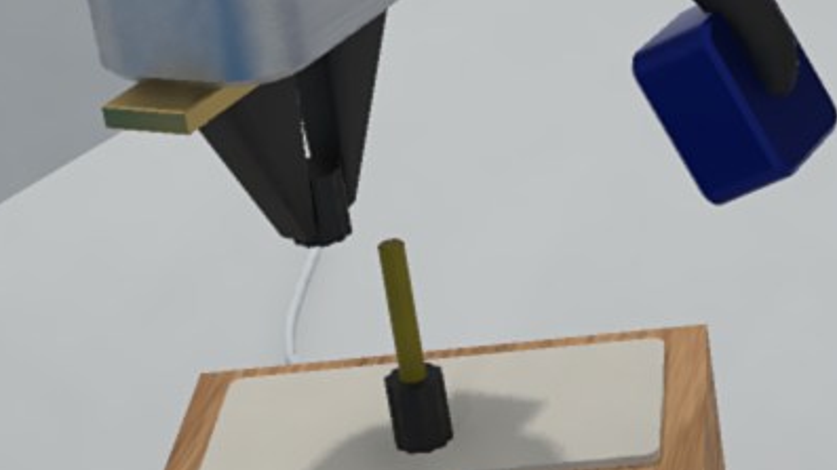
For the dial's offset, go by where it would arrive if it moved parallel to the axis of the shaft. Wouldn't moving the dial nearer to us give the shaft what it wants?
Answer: Yes
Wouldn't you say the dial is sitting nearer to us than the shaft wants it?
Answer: No
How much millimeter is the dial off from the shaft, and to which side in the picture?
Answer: 16.3 mm to the left
